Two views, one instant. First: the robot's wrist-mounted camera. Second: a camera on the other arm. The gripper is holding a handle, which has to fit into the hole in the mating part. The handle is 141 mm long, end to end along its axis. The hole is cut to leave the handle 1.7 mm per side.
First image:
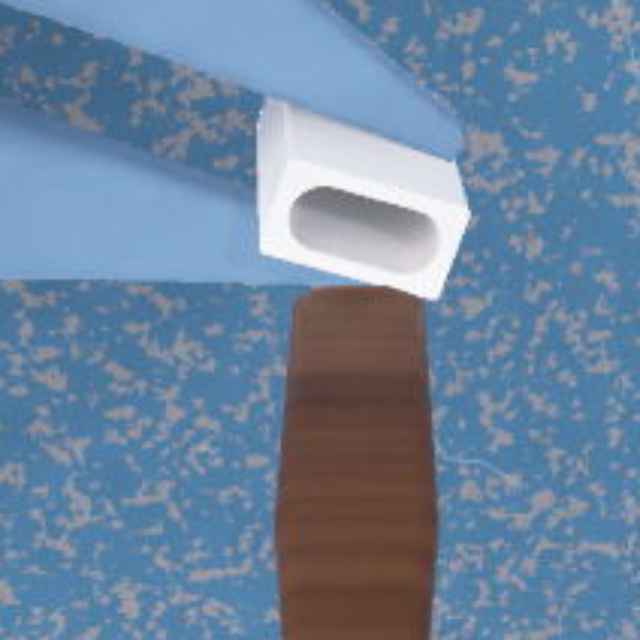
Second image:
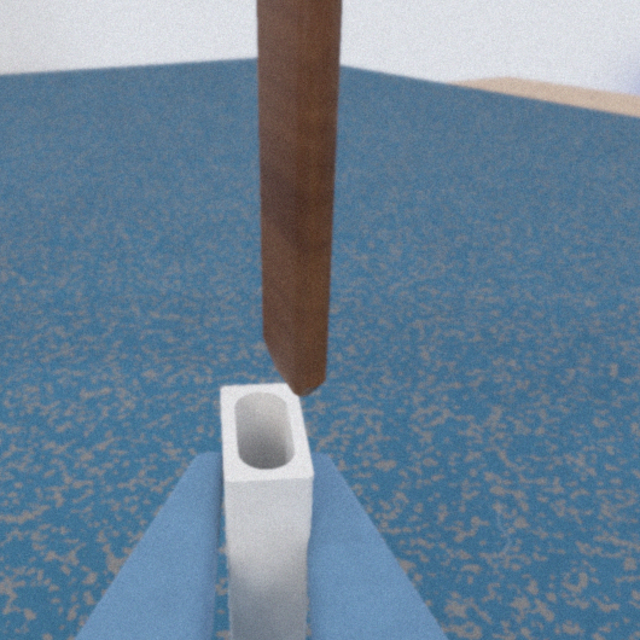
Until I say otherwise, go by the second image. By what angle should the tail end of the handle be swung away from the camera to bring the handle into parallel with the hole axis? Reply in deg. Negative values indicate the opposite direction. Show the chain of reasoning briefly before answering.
If it were straight, the handle would be seen about 55° from end-on
It's seen about 50° from end-on
Its tail end leans 55 - 50 = 5° nearer to the camera, so its leading end points further from the camera
=> 5
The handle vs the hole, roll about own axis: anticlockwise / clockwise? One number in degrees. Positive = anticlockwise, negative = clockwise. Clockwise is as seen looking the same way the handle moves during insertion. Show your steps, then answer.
Across its leading end, its midline runs from [284, 380] to [302, 375]
Matched to the hole, that would run from [283, 378] to [303, 377]
So it's rolled about 18° anticlockwise
=> 18
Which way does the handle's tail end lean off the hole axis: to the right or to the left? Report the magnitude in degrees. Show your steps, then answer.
Leading end at [293, 377]
30 mm back along its center line: [295, 180]
If it were straight, that would be at [298, 173]
The difference has a component of 3.8 px to the left
At about 8.44 px/mm, that's 3.8 / 8.44 = 0.5 mm
Its tail end leans asin(0.5 / 30) = 1° that way, so its leading end points to the right
=> left, 1 deg
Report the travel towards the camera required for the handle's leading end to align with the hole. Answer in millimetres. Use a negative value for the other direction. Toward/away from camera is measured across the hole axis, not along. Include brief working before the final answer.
The second image: leading end at [293, 377], hole at [263, 428]
The first image: leading end at [358, 296], hole at [364, 230]
Let g be the gap along the axis, d the offset away from the second image's camera, and s the offset to the right in the second image
s ≈ 4.2 mm
In the second image it looks 7.0 mm out along the axis: 0.77 g + 0.63 d - 0.02 s = 7.0
In the first image it looks -1.8 mm across the axis (right is positive): 0.84 d - 0.54 s = -1.8
Solving: g = 8.7 mm, d = 0.6 mm
=> 0.6
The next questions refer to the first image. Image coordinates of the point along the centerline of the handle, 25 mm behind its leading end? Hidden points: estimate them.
[357, 398]
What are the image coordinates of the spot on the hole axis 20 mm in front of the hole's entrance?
[376, 309]
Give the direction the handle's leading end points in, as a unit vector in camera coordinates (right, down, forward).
[0.00, -0.50, 0.87]
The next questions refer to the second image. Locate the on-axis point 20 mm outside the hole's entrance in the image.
[263, 310]
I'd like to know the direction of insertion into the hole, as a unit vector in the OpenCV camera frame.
[0.00, 0.86, 0.52]
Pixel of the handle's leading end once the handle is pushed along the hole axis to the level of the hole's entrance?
[291, 426]
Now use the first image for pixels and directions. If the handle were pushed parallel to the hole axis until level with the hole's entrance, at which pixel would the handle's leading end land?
[354, 263]
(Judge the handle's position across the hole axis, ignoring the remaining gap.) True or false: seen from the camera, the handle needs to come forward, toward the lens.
True
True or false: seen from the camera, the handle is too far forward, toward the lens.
False
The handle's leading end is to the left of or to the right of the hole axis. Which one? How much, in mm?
left, 1.7 mm
